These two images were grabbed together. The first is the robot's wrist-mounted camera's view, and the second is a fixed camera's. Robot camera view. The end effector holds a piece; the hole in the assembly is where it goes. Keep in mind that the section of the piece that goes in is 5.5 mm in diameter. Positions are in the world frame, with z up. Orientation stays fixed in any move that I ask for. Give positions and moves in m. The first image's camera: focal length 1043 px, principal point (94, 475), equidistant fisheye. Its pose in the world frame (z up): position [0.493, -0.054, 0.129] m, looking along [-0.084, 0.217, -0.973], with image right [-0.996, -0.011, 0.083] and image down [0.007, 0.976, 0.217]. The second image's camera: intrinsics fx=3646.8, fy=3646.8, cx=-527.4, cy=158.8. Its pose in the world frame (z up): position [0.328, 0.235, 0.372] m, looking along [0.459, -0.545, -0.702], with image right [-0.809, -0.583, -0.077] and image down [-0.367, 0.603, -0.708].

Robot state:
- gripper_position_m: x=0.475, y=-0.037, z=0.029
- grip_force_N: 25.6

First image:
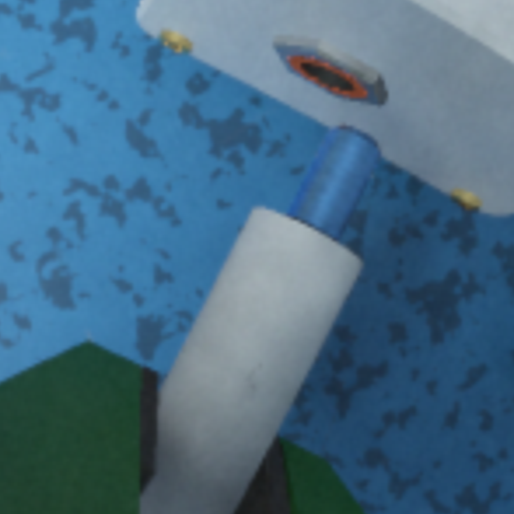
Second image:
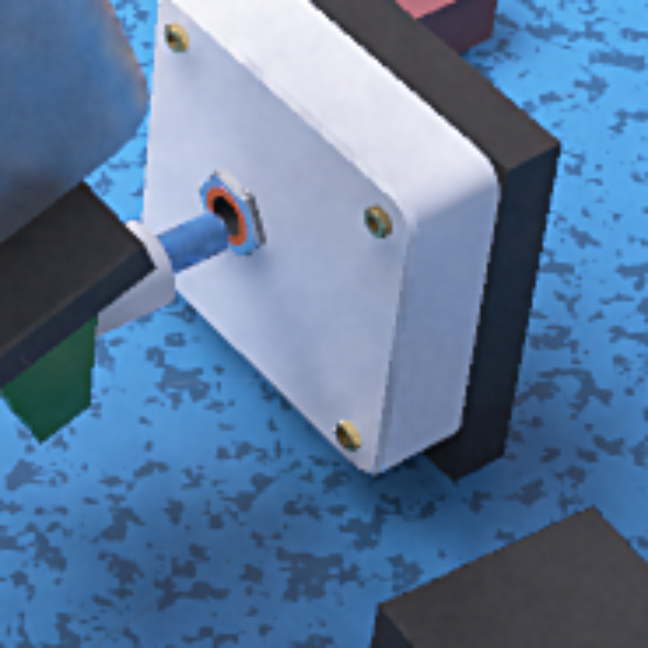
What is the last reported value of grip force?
25.6 N
